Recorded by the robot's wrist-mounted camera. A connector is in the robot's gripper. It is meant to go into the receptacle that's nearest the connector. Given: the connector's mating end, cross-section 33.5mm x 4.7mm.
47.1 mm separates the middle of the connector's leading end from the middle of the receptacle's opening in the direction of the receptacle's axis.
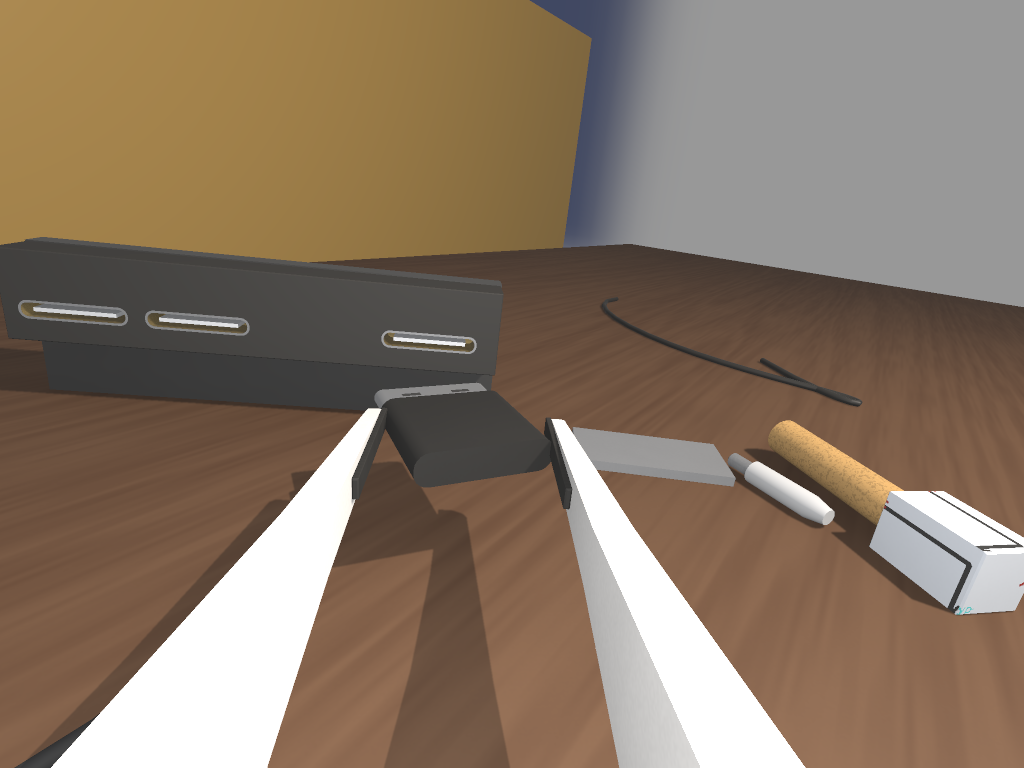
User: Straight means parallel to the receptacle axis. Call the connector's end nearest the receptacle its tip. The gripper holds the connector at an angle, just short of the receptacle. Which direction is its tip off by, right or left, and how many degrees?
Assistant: Left, 20 degrees
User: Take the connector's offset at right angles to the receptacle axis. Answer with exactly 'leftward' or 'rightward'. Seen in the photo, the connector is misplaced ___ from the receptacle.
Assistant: rightward
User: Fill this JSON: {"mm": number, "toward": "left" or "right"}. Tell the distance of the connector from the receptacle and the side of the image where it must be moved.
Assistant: {"mm": 2.9, "toward": "left"}
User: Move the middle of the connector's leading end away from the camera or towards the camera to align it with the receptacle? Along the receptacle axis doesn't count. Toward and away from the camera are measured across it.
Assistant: Towards
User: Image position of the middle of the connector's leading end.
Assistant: [430, 393]
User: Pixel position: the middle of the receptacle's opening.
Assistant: [429, 342]
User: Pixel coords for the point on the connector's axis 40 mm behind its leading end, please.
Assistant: [480, 453]
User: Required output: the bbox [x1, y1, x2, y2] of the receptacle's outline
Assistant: [384, 332, 474, 352]
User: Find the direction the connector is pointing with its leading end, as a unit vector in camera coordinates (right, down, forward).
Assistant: [-0.42, -0.35, 0.84]
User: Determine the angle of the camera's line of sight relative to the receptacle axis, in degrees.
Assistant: 16 deg
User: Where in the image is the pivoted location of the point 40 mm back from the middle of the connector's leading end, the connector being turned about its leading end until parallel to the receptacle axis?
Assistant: [422, 453]
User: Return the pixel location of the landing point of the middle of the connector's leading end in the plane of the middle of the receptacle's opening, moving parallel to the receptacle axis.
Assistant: [436, 348]
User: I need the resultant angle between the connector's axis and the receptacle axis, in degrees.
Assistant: 20 deg
